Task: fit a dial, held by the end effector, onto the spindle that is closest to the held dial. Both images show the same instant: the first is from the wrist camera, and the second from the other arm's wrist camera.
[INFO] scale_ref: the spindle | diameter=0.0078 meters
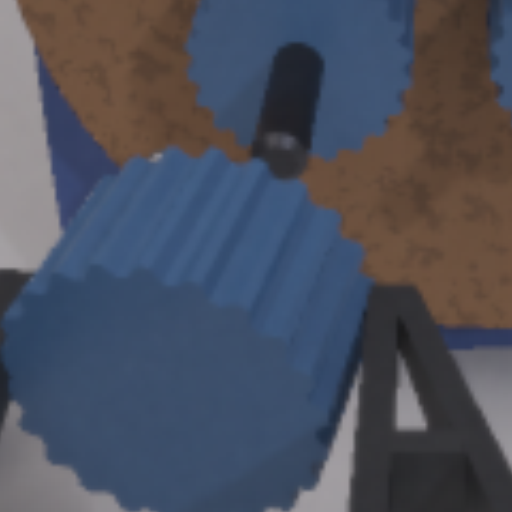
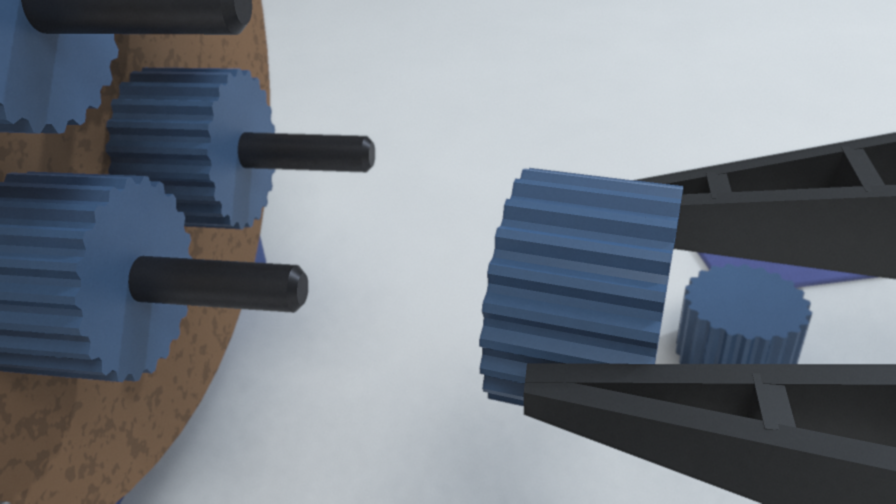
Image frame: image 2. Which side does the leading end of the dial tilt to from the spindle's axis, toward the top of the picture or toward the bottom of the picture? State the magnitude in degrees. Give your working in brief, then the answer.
Leading end at [512, 283]
20 mm back along its center line: [650, 306]
If it were straight, that would be at [651, 291]
The difference has a component of 14.9 px toward the bottom of the picture
At about 7.03 px/mm, that's 14.9 / 7.03 = 2.1 mm
Its tail end leans asin(2.1 / 20) = 6° that way, so its leading end points toward the top of the picture
So: 6 deg up
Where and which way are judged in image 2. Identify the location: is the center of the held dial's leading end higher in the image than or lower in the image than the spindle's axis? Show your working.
Leading end at [512, 283], spindle at [303, 289]
Gap along the axis ≈ 34.3 mm
Pushed straight on, it lands at [292, 270]
Its miss has a component of 18.2 px toward the top of the picture
Scale that way ≈ 6.29 px/mm
Offset = 18.2 / 6.29 = 2.9 mm
So: Higher
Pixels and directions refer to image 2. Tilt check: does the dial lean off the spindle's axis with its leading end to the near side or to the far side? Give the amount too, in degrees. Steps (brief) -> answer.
If it were straight, the dial would be seen about 86° from end-on
It's seen about 79° from end-on
Its tail end leans 86 - 79 = 7° to the near side, so its leading end points to the far side
So: 7 deg to the far side
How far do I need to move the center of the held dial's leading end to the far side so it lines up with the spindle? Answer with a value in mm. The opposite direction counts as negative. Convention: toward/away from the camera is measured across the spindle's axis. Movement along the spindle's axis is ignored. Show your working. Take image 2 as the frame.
Image 2: leading end at [512, 283], spindle at [303, 289]
Image 1: leading end at [222, 280], spindle at [277, 163]
Let g be the gap along the axis, d the offset away from image 2's camera, and s the offset downward in image 2
s ≈ -2.9 mm
In image 2 it looks 30.4 mm out along the axis: 0.94 g + 0.34 d = 30.4
In image 1 it looks -3.3 mm across the axis (right is positive): 0.9 d - 0.43 s = -3.3
Solving: g = 34.2 mm, d = -5.1 mm
So: 5.1
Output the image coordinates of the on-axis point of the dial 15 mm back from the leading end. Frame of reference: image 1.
[179, 364]
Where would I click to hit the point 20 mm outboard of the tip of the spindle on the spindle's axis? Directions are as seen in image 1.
[260, 248]
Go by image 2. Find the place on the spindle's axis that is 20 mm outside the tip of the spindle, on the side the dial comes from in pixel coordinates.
[423, 296]
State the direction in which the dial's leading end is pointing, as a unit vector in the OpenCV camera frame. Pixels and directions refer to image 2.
[-0.95, -0.15, 0.29]
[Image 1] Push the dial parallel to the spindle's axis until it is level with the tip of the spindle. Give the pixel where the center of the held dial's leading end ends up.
[259, 127]
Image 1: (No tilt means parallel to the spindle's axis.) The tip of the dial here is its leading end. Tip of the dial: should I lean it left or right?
Left.
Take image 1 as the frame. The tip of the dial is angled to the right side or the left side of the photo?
It is angled to the right side.
